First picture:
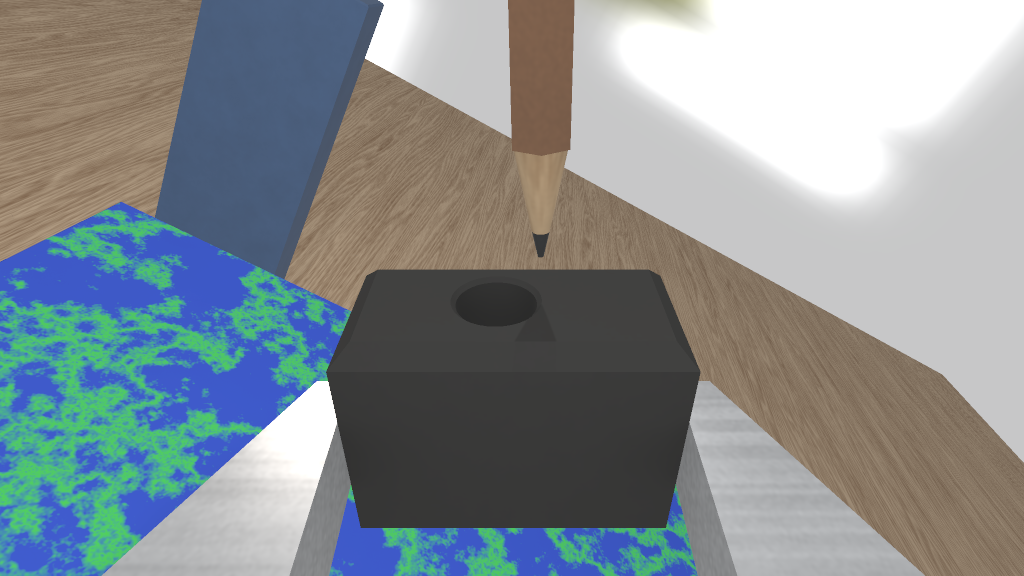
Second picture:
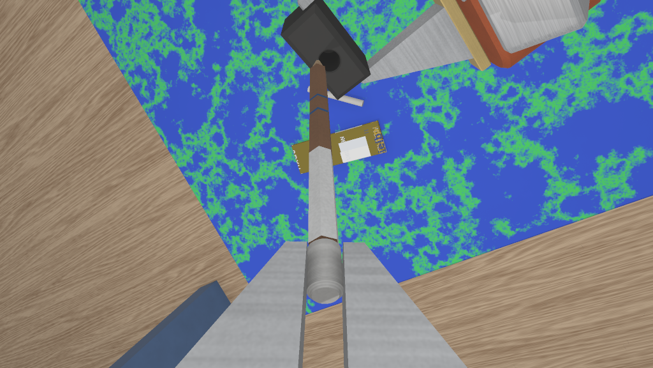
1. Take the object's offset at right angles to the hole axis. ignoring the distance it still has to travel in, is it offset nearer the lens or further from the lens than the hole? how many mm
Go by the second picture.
nearer the lens, 2.8 mm
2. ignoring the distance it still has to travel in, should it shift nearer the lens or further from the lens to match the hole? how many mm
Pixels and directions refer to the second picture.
further from the lens, 2.8 mm
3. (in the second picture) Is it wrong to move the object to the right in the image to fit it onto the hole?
No
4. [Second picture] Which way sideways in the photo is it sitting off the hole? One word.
left
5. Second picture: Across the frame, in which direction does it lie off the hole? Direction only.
left
